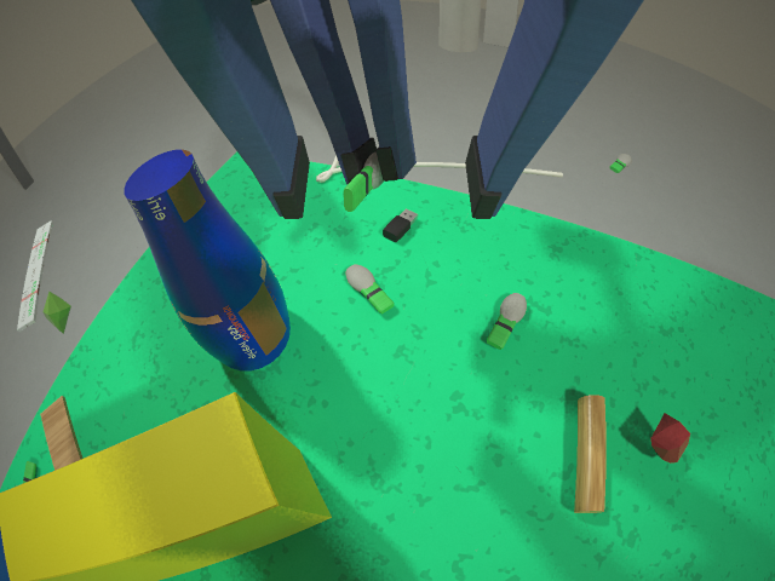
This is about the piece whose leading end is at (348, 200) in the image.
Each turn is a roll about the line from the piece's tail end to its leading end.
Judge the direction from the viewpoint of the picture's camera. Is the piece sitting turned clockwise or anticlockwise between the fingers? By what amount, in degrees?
clockwise, 15°

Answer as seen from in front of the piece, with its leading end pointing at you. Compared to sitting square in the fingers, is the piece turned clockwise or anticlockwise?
clockwise

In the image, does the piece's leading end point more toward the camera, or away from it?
toward
